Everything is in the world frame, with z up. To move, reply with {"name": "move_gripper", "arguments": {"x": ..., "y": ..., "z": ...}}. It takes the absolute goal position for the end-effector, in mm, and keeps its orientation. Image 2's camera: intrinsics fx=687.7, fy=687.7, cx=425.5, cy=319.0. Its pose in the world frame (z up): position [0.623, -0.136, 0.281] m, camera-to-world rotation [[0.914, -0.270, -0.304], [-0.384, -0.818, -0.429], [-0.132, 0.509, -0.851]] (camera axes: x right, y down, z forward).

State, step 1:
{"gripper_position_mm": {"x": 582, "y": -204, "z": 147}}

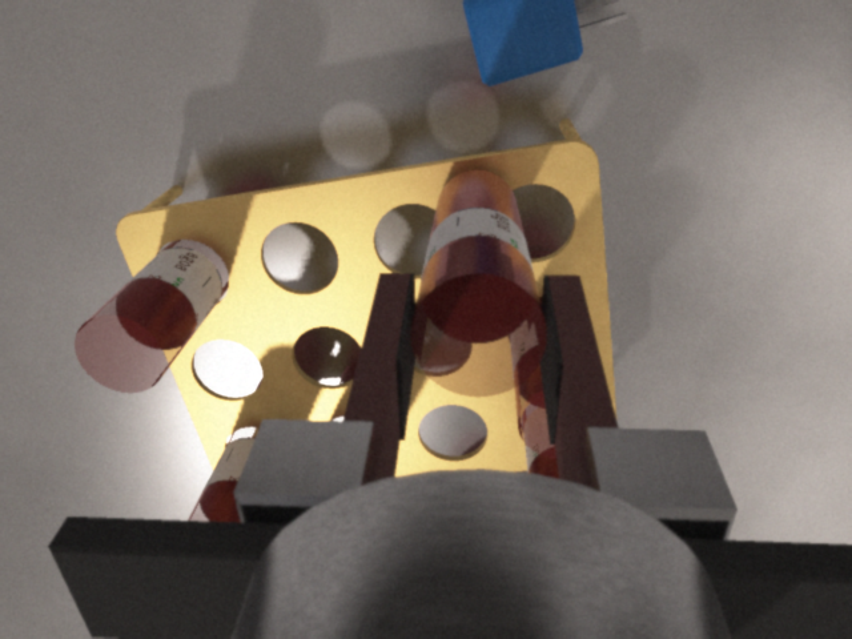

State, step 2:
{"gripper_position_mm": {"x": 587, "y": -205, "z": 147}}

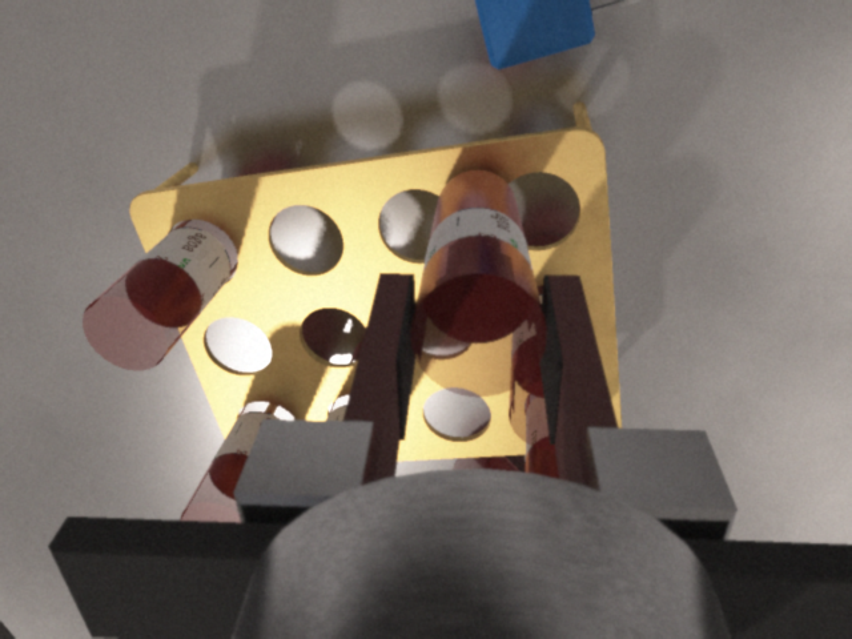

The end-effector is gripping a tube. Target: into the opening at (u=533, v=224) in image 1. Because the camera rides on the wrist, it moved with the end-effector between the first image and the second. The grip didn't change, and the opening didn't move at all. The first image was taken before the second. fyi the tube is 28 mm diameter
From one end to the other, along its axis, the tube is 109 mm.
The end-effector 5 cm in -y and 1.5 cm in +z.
{"name": "move_gripper", "arguments": {"x": 587, "y": -255, "z": 162}}
